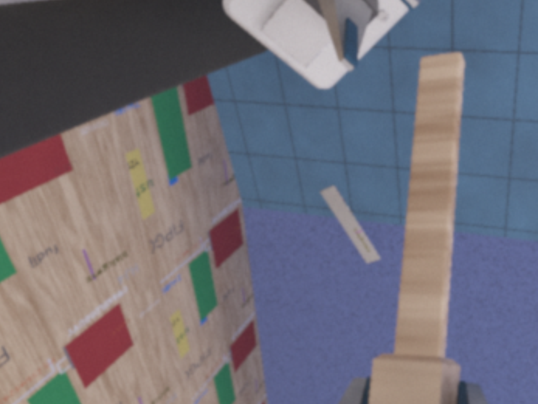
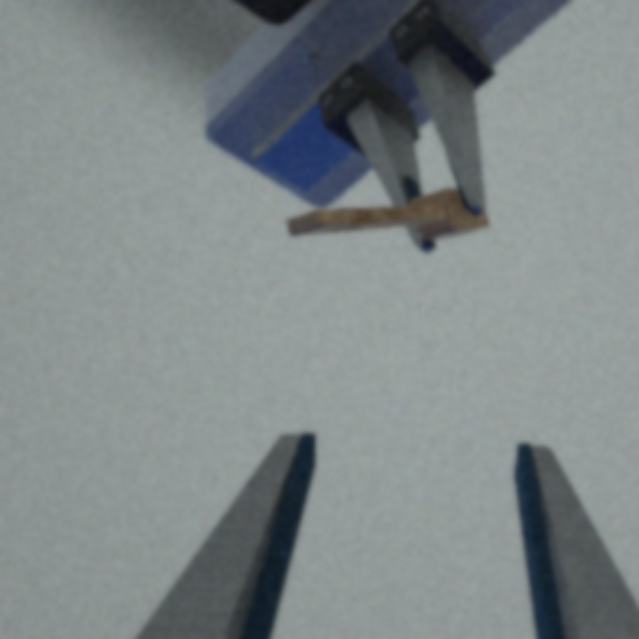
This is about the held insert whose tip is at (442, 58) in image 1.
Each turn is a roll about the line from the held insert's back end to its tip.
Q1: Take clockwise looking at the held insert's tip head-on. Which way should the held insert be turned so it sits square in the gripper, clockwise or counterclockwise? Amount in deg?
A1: Counterclockwise, 19°
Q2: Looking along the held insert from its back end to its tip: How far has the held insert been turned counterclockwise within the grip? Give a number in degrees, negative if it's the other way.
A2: 19
